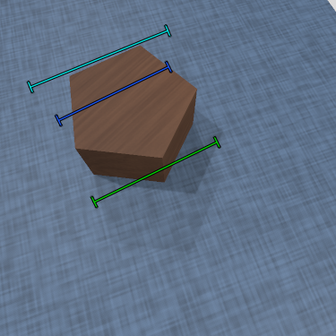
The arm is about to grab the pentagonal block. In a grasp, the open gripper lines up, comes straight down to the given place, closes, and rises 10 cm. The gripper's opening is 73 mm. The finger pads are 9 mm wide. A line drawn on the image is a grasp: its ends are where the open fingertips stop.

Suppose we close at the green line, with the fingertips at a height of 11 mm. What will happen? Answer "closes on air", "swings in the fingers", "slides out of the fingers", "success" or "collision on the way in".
slides out of the fingers
